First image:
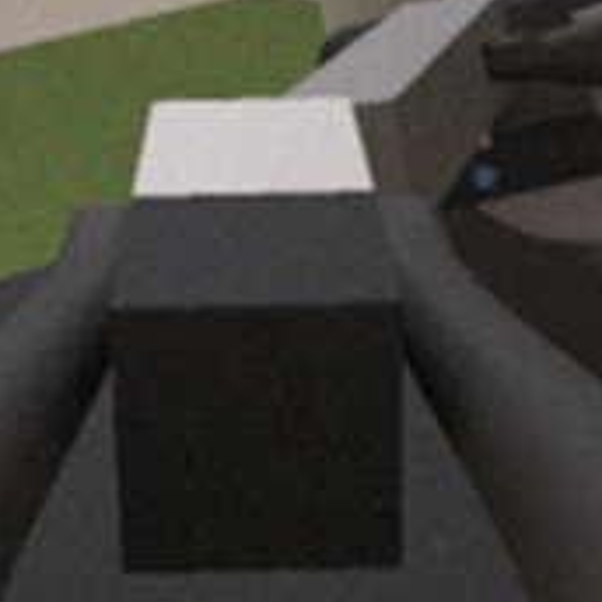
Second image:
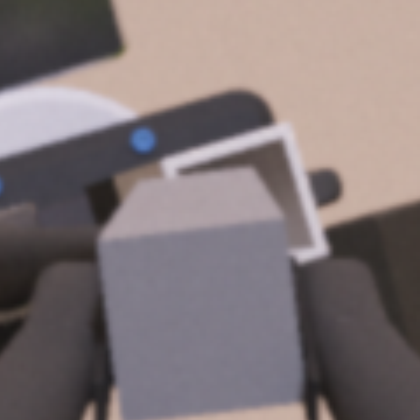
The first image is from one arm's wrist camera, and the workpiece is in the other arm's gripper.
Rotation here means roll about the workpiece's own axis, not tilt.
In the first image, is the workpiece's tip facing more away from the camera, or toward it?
Toward
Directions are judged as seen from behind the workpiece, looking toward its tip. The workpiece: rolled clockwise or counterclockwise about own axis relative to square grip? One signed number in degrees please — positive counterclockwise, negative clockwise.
+6.2
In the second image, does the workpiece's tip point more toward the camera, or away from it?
Away
